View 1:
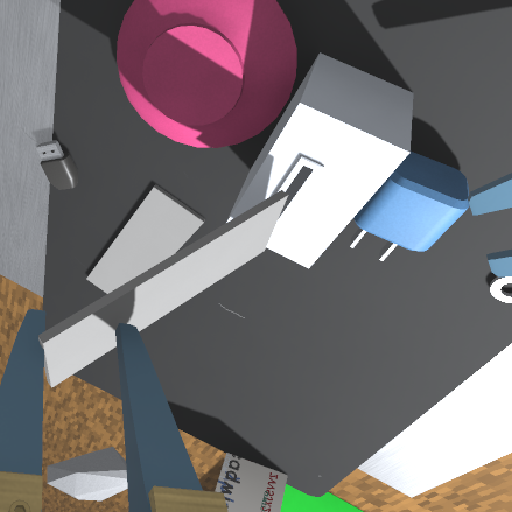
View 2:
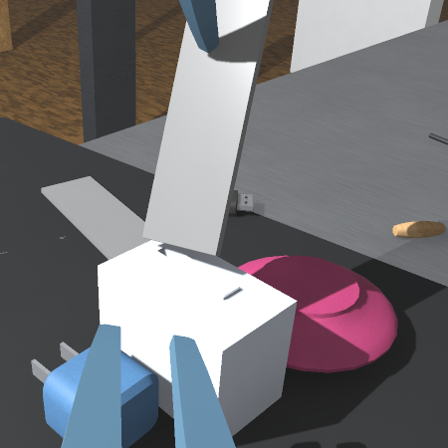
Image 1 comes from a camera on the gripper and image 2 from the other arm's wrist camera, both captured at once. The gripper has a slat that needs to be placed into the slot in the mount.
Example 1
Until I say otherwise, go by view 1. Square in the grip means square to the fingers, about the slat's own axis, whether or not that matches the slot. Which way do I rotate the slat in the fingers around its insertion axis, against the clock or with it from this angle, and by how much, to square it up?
With the clock, 25.6°

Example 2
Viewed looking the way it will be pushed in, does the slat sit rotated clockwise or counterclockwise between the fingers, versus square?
counterclockwise

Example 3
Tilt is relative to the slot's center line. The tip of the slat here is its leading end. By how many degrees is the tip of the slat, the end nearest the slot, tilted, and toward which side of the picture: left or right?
29.5° to the right

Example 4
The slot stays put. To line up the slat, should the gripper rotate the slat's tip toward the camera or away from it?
Rotate the tip 7.3° away from the camera.

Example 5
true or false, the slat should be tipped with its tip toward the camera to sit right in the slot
false

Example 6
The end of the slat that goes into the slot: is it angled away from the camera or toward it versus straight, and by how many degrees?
Toward the camera, 7.3°

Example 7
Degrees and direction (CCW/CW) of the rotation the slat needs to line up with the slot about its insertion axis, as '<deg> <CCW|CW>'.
7.9 CW

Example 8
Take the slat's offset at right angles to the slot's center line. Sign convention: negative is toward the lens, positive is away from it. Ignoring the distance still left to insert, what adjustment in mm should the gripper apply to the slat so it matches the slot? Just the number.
-6.6

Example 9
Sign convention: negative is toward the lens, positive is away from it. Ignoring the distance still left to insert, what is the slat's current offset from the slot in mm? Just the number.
6.6

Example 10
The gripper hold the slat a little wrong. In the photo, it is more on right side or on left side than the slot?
Left side
